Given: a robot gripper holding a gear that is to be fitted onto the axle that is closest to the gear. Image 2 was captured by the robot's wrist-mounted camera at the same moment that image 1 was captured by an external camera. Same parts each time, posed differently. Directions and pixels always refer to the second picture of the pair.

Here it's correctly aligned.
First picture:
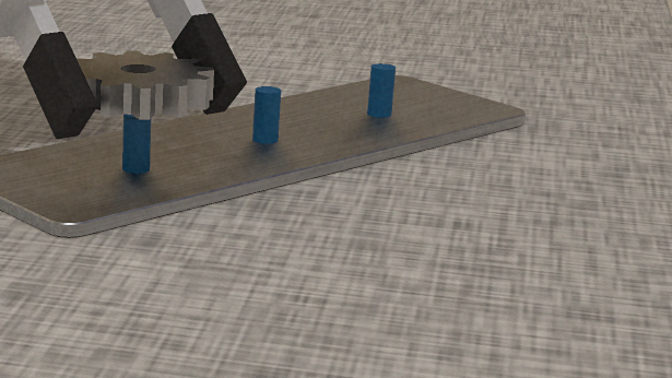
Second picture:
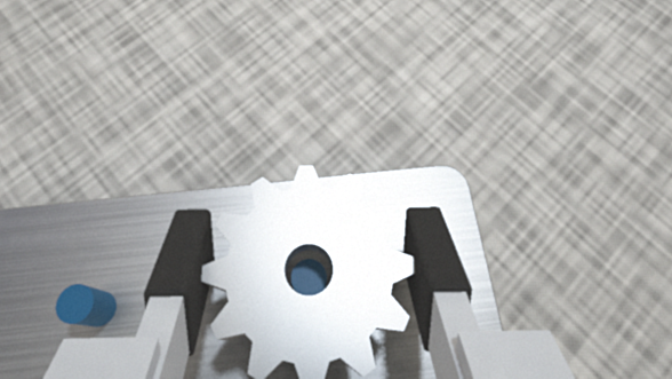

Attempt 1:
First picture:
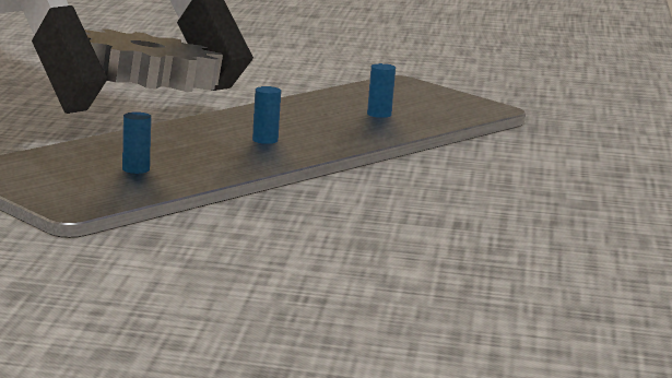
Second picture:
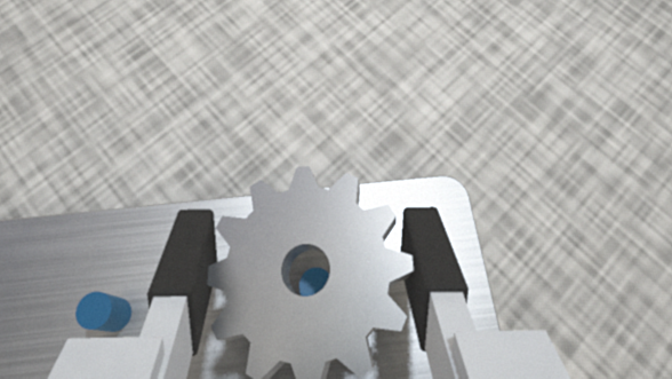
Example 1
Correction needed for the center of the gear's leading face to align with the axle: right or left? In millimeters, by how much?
right, 1.3 mm

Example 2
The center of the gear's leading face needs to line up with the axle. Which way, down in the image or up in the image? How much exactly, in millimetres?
down, 1.0 mm
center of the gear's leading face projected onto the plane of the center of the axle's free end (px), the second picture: [311, 281]

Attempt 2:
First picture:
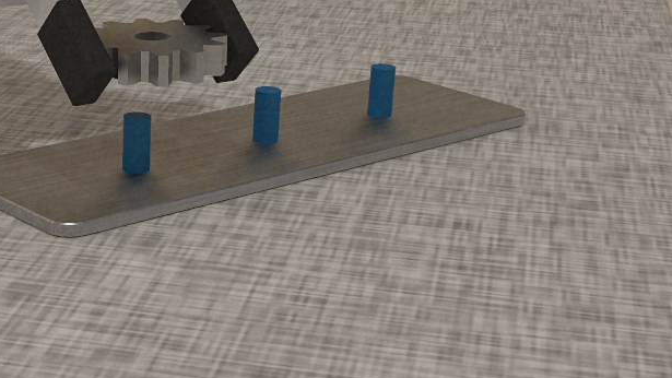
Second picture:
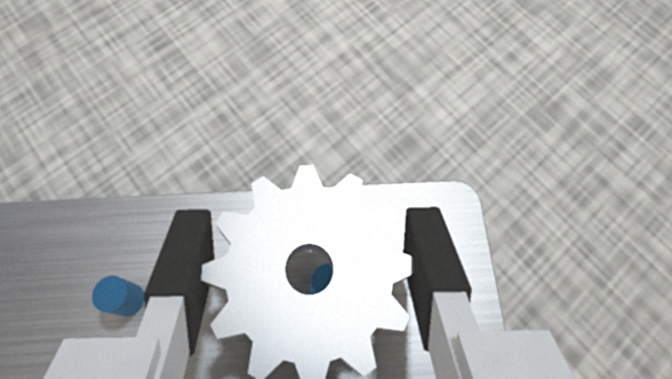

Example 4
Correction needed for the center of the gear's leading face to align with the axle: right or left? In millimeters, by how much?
right, 5.6 mm

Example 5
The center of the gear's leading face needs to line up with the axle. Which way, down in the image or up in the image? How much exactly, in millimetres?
up, 0.3 mm
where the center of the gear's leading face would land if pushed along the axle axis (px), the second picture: [307, 282]

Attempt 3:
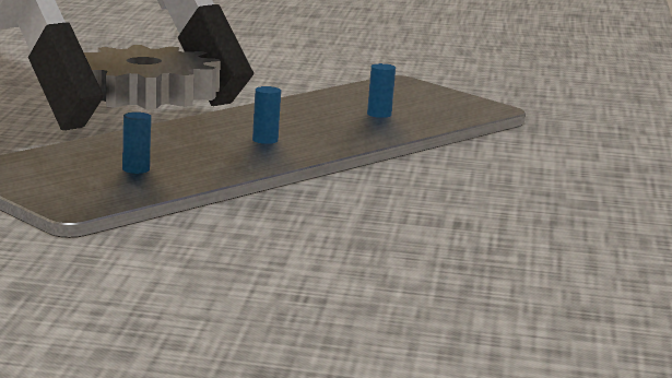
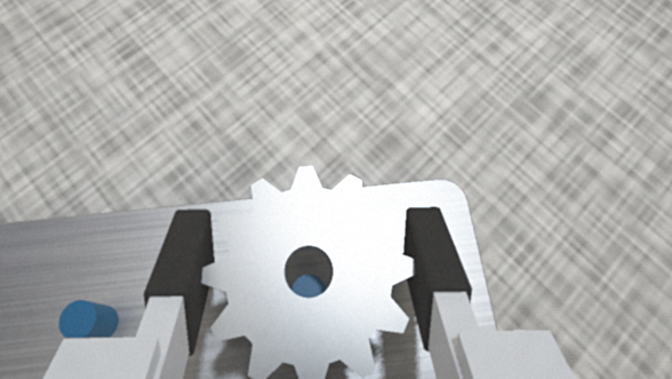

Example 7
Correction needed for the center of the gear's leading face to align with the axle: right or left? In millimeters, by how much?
0.0 mm

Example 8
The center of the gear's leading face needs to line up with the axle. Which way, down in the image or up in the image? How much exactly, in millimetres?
down, 3.4 mm
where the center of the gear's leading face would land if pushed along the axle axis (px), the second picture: [309, 279]

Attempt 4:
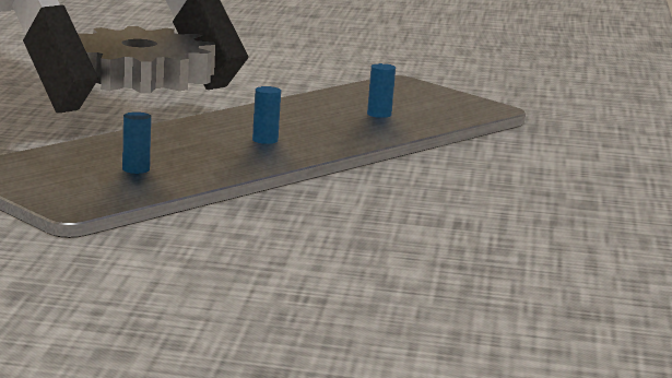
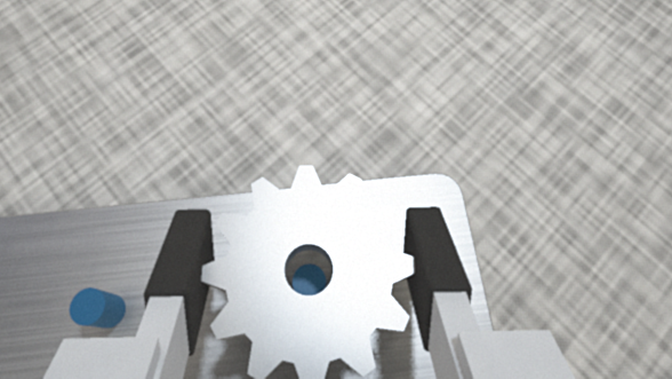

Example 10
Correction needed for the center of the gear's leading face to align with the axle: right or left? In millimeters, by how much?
0.0 mm

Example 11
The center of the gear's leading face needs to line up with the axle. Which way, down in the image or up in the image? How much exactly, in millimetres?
0.0 mm
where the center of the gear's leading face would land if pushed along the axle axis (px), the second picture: [309, 281]
